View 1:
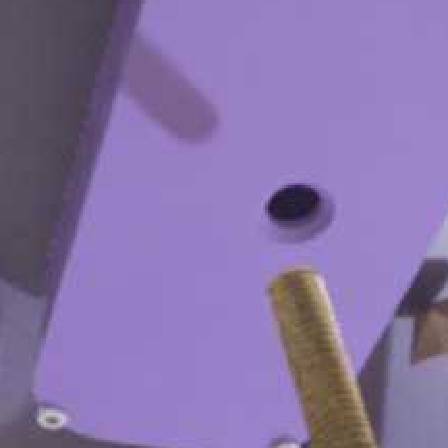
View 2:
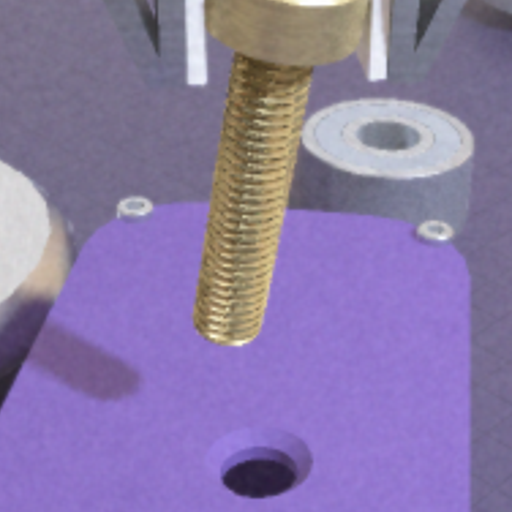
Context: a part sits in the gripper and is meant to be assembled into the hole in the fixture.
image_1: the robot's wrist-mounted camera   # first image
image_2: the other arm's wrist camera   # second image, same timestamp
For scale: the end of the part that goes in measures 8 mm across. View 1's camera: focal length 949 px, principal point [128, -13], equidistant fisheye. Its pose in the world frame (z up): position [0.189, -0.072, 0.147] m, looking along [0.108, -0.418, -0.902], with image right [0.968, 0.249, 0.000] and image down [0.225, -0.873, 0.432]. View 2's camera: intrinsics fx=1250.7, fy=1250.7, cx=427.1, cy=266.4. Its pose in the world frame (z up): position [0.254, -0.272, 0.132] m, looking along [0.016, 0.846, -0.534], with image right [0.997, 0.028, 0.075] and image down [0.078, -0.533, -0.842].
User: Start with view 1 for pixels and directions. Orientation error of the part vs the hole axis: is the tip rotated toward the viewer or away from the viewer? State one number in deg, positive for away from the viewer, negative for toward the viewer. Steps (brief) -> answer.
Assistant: If it were straight, the part would be seen about 44° from end-on
It's seen about 55° from end-on
Its back end leans 55 - 44 = 11° away from the viewer, so its tip points toward the viewer
Final answer: -11
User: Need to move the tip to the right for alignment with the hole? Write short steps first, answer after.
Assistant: Tip at [292, 281], hole at [295, 213]
Gap along the axis ≈ 18.5 mm
Pushed straight in, it lands at [276, 201]
Its miss has a component of 16.6 px to the left
Scale that way ≈ 6.35 px/mm
Offset = 16.6 / 6.35 = 2.6 mm
Final answer: Yes
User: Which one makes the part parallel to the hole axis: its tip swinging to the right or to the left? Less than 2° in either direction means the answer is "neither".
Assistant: Right
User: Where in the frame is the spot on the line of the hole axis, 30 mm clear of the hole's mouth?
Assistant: [326, 352]
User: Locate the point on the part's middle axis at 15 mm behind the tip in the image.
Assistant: [319, 368]
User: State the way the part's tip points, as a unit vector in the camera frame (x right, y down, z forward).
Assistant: [-0.13, -0.56, 0.82]
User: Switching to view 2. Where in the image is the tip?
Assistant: [226, 324]
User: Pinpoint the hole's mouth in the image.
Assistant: [259, 461]
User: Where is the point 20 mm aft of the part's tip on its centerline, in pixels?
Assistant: [251, 183]
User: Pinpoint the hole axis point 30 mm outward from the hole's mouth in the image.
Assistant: [259, 248]
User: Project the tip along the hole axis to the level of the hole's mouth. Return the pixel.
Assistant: [228, 449]
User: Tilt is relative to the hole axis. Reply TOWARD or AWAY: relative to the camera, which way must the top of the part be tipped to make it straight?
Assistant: AWAY
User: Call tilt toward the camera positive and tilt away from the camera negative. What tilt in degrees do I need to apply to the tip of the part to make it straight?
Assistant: +8°
